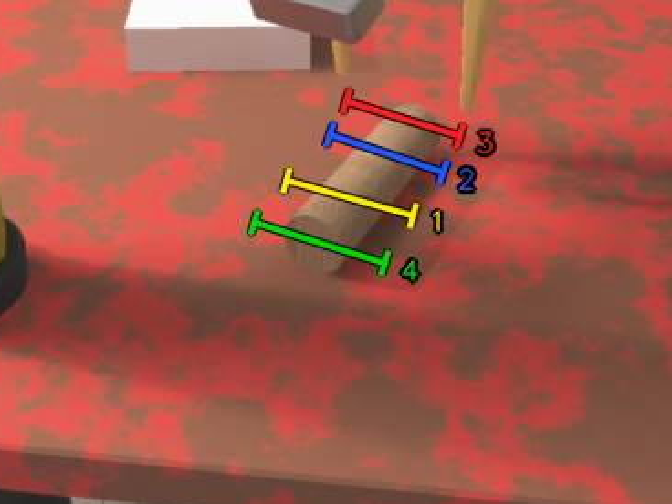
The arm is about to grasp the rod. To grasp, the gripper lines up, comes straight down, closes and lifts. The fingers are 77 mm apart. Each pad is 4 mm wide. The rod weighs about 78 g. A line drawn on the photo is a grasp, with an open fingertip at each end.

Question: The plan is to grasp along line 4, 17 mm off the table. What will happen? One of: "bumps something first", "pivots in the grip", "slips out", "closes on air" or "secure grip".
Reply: secure grip
